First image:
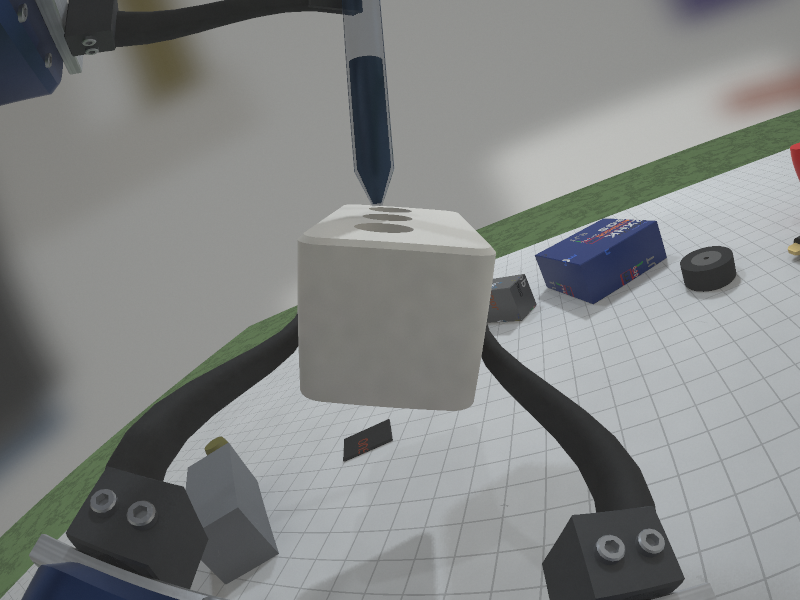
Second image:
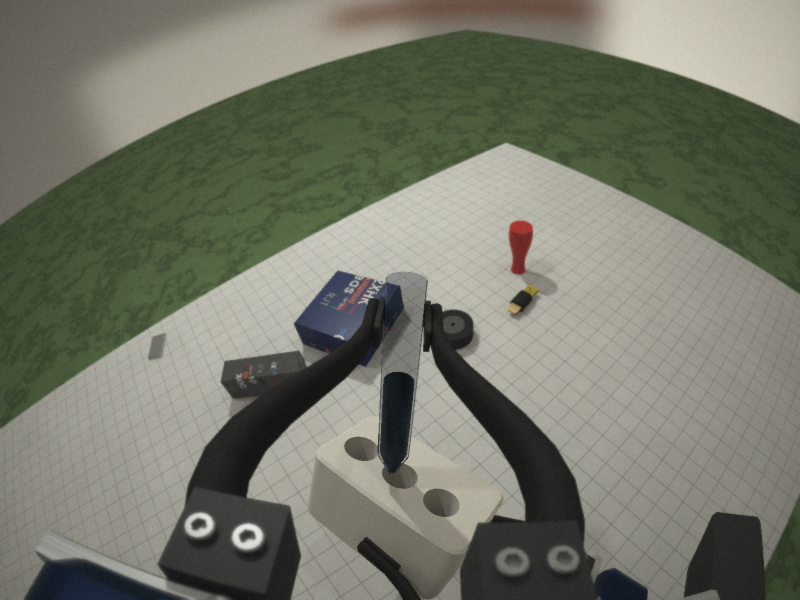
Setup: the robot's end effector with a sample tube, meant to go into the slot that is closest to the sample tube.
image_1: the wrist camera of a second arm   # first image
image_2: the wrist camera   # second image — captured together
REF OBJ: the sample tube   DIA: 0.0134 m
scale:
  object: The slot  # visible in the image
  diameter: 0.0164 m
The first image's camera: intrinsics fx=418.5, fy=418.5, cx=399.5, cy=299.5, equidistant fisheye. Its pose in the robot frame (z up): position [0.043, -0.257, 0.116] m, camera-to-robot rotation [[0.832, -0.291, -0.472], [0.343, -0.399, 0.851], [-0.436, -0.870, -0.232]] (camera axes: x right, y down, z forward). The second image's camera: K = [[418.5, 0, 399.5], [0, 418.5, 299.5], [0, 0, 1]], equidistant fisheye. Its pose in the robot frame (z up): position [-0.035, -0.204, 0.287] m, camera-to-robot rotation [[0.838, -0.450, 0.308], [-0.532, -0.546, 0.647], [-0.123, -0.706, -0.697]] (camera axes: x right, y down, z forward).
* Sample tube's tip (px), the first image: [377, 206]
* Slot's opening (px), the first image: [387, 217]
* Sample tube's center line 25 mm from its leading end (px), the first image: [371, 132]
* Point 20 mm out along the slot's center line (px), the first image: [391, 156]
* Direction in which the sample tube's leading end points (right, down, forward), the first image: [0.08, 0.97, 0.22]
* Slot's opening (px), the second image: [399, 475]
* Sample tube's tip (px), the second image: [391, 471]
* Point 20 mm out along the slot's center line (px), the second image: [410, 443]
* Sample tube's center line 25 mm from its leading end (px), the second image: [395, 431]
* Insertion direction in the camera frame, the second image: [-0.23, 0.90, 0.37]
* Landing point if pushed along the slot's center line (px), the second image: [390, 476]
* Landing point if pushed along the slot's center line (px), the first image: [376, 215]
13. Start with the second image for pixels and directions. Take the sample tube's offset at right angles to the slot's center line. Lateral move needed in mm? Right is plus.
3.9 mm
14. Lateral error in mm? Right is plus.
-3.9 mm
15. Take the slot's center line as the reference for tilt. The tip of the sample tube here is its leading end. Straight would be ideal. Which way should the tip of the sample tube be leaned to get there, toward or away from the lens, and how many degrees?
Toward the lens, 5.7°
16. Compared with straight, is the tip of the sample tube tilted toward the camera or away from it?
The tip is tilted 5.7° away from the camera.
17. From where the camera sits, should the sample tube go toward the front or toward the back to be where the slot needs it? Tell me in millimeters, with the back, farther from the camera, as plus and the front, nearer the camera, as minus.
+2.4 mm
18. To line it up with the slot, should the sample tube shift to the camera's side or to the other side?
the other side
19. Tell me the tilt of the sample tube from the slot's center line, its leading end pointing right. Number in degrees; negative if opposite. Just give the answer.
8.6
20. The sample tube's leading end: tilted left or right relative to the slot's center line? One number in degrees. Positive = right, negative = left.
8.6
